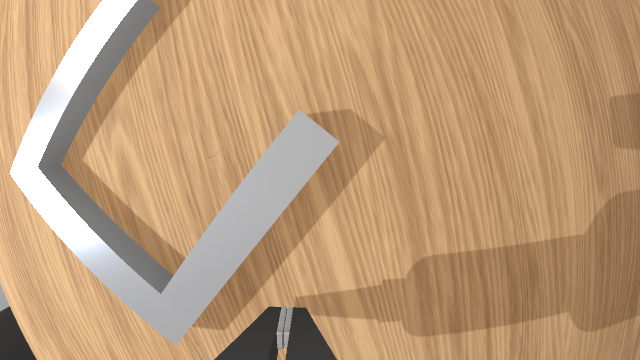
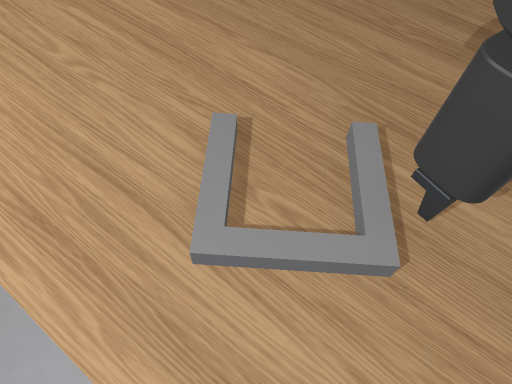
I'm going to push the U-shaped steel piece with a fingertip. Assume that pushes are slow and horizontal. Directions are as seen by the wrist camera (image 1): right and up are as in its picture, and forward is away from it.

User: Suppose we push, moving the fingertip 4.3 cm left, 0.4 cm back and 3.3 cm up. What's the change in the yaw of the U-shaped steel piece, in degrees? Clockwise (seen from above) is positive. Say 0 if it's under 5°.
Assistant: 0

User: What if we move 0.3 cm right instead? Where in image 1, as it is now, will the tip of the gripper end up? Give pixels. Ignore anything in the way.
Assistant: (294, 314)

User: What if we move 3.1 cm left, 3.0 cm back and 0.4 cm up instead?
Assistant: (186, 333)
